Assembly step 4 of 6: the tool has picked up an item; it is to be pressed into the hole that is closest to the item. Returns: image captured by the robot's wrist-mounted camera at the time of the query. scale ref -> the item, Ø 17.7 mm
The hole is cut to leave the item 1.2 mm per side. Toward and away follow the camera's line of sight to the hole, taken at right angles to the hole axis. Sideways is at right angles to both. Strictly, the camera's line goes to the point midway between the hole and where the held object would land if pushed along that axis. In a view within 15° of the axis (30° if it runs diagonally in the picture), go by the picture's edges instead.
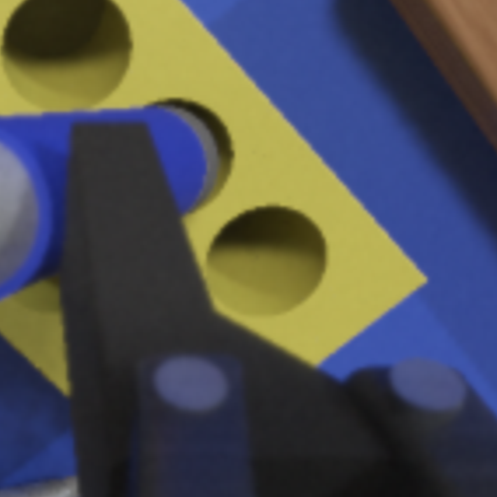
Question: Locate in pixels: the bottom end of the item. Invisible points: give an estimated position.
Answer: (162, 163)
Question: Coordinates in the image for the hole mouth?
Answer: (170, 160)
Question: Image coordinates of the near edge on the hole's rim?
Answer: (142, 106)
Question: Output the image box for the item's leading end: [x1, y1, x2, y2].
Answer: [113, 112, 212, 213]
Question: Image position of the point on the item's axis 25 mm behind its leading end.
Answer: (117, 174)
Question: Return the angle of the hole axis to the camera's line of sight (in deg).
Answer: 21
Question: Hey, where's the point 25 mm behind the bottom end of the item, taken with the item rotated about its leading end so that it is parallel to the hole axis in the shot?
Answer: (191, 221)
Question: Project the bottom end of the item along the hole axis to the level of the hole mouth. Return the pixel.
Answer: (158, 155)
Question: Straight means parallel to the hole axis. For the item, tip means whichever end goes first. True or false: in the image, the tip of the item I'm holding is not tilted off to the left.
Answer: True
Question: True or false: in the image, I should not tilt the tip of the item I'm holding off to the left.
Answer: False
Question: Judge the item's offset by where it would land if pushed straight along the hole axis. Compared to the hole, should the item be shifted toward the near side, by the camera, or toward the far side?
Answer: Toward the far side, 2 mm.
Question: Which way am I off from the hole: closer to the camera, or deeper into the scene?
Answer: Closer to the camera.
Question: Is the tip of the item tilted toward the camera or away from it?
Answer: away
